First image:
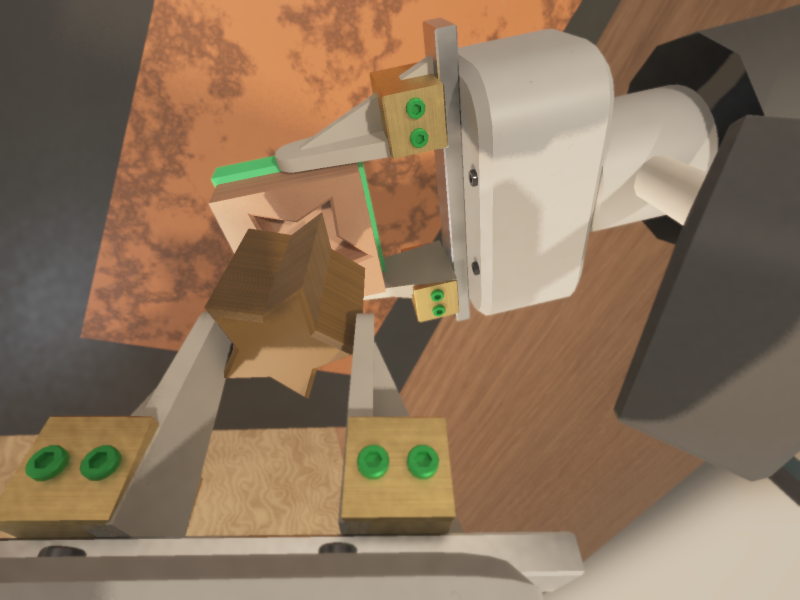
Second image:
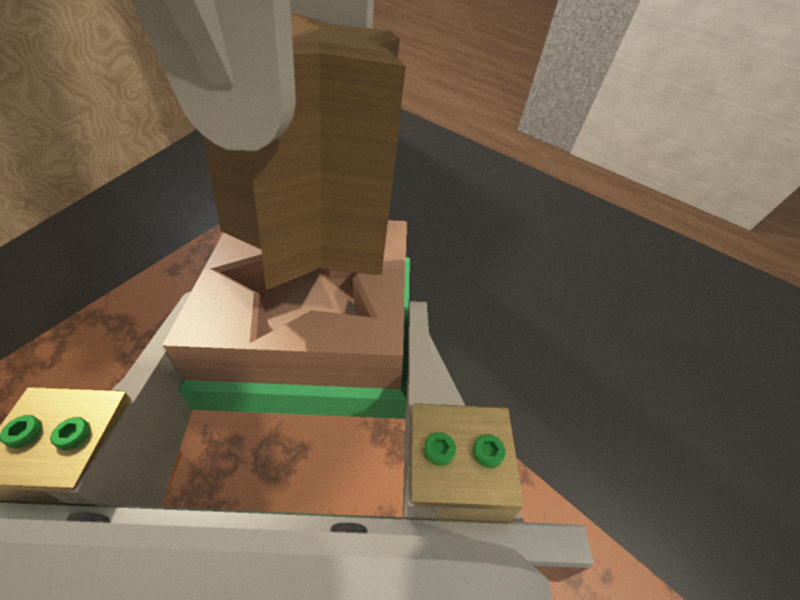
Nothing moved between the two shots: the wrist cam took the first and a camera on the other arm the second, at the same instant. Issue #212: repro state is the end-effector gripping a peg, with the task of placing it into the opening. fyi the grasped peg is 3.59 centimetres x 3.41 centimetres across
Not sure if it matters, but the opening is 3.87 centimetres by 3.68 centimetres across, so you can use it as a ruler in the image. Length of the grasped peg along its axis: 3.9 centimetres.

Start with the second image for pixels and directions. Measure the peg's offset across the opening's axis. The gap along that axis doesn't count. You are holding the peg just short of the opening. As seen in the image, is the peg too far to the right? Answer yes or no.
Yes
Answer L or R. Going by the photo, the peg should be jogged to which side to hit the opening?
L
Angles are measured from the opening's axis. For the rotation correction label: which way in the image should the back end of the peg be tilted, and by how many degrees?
Left, 6°
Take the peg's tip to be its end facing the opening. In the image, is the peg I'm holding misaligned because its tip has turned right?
No
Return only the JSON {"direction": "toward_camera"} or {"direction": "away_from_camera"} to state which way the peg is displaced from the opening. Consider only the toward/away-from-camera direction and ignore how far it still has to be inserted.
{"direction": "toward_camera"}
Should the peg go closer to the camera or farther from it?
Farther
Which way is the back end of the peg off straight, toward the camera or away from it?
Away from the camera, by 4°.
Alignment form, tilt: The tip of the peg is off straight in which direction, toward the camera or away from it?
The tip is off straight by 4° toward the camera.
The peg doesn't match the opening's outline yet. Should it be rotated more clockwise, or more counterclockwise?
It should be rotated more clockwise.
